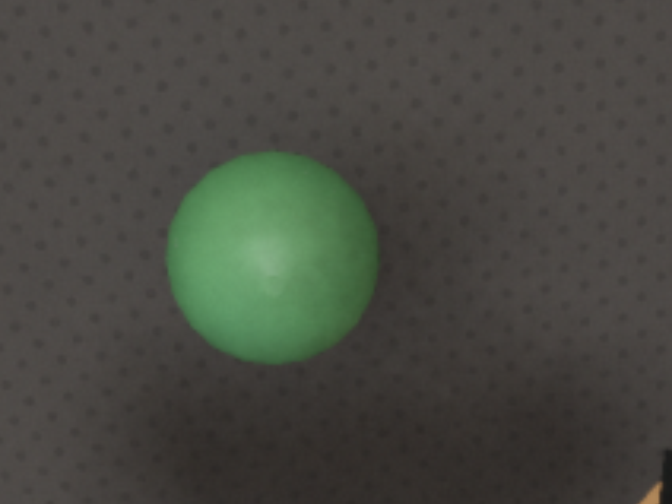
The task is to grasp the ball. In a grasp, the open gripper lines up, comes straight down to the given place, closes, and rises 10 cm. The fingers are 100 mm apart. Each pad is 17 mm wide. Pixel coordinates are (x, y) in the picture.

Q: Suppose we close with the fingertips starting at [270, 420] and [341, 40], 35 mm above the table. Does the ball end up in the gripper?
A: Yes
